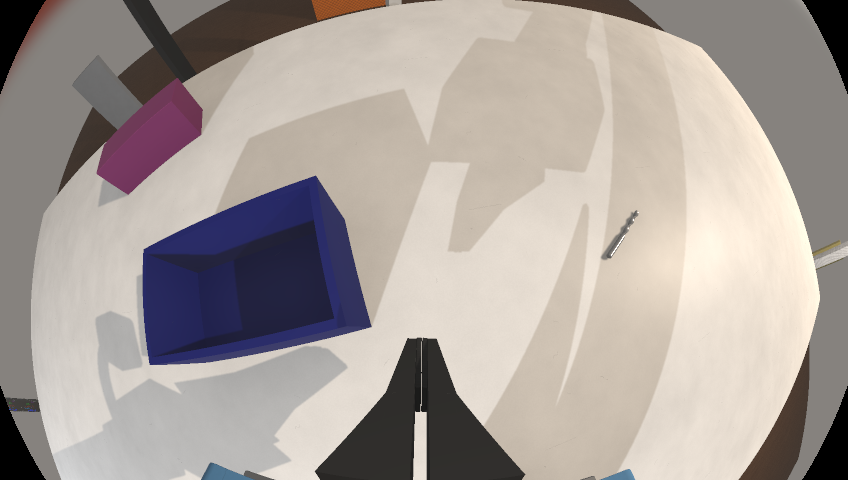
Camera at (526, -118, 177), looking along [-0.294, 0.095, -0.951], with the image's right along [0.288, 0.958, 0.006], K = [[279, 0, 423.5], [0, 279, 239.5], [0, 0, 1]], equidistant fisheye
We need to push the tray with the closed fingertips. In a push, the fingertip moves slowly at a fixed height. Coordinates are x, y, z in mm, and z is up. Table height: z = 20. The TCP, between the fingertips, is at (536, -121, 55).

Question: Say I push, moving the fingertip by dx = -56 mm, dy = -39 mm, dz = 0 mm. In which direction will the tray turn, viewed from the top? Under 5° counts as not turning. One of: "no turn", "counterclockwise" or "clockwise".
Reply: counterclockwise

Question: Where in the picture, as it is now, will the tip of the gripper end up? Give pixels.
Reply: (310, 253)

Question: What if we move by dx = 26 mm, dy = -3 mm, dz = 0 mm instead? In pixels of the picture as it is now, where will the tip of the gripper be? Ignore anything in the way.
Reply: (432, 408)

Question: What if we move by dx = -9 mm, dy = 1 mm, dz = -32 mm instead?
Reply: (419, 330)

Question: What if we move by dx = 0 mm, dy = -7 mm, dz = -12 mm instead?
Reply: (407, 352)

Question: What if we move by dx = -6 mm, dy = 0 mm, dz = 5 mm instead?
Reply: (417, 338)

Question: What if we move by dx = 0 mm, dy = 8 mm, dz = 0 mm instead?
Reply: (438, 345)

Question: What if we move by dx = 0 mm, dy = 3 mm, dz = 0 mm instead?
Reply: (427, 349)

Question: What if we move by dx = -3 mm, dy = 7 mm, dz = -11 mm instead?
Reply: (434, 338)
